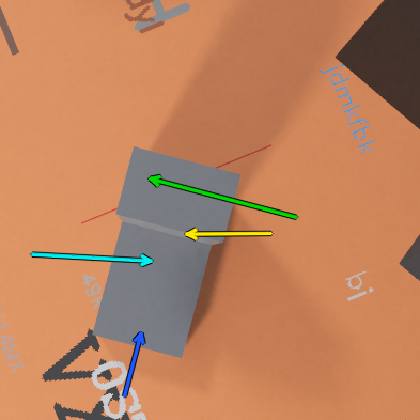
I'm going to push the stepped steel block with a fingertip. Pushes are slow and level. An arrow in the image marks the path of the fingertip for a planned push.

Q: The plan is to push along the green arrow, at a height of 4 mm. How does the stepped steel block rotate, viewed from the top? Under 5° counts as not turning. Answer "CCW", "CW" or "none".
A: CCW
